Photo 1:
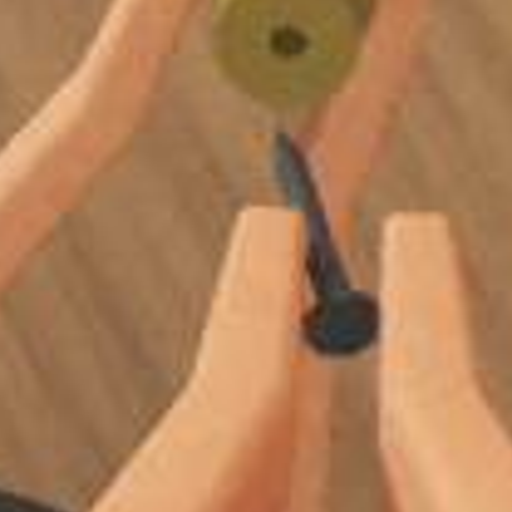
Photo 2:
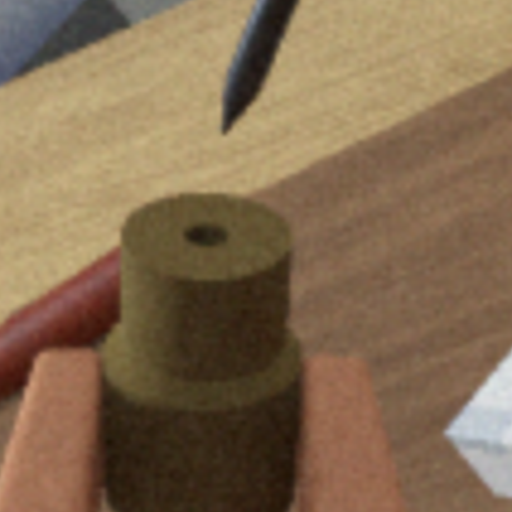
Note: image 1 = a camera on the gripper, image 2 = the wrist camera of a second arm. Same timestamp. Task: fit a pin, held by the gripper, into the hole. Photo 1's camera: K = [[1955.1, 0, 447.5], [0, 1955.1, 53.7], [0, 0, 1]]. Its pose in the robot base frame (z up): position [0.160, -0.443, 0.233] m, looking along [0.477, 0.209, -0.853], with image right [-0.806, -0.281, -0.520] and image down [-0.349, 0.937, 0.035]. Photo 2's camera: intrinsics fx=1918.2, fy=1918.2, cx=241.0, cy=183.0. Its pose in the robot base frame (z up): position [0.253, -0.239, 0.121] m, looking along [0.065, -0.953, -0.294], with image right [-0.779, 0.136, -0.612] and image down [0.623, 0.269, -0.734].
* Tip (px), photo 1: [278, 130]
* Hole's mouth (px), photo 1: [287, 43]
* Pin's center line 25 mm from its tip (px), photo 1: [336, 304]
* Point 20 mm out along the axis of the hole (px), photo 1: [276, 138]
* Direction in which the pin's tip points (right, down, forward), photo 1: [-0.27, -0.59, 0.76]
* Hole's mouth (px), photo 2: [206, 234]
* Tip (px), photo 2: [223, 133]
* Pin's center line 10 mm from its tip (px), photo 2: [264, 32]
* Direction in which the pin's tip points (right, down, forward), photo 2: [-0.33, 0.80, 0.51]
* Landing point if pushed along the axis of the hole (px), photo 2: [219, 255]
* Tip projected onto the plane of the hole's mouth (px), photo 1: [284, 74]
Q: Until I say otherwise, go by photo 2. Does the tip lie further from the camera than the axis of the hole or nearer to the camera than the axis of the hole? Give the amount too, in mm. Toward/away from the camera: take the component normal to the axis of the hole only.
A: Nearer, 3.5 mm
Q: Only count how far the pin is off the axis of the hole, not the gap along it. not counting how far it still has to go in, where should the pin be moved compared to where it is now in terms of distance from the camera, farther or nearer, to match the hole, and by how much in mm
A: farther, 3.5 mm
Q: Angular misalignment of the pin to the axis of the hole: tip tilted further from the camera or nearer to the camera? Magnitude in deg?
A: Further, 3°
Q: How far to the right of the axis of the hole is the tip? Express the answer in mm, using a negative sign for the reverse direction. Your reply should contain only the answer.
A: 1.1
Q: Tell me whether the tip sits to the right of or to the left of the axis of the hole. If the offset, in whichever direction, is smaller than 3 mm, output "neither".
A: neither
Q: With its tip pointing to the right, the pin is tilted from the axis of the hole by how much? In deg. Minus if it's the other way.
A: -18
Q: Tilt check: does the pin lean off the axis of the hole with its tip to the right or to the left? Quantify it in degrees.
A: Left, 18°
